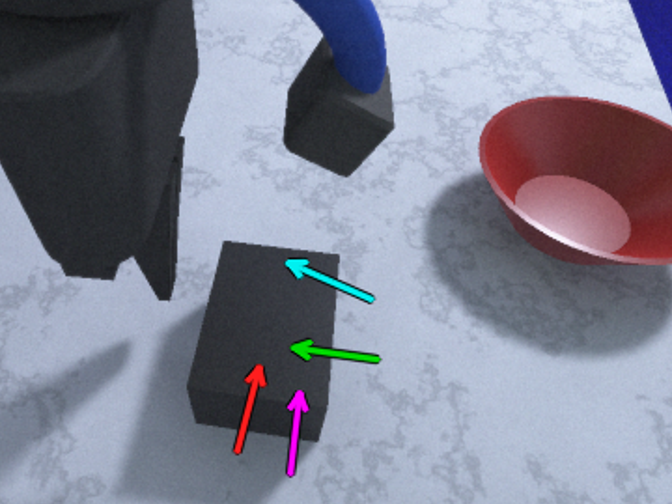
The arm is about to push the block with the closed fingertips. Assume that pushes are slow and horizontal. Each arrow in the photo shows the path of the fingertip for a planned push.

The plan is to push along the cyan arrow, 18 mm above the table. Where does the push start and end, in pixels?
From [371, 299] to [289, 263]

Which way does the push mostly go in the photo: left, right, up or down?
left

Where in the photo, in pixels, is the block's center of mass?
[269, 337]

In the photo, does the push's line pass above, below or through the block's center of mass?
Above it

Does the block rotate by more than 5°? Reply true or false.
true
